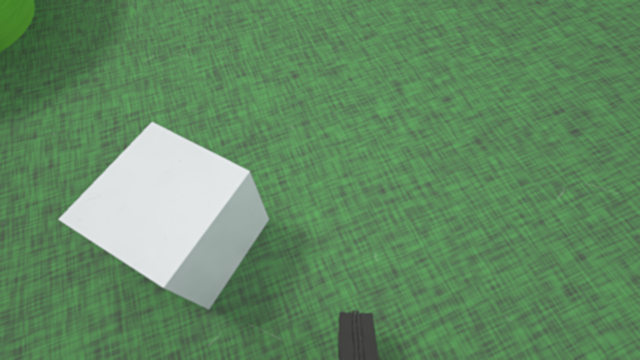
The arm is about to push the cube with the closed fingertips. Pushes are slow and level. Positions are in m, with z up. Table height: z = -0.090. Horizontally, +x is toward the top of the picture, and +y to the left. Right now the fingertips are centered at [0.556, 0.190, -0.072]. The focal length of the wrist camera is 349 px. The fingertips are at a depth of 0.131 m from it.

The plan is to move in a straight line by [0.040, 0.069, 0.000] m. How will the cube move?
It slides along with almost no turn.
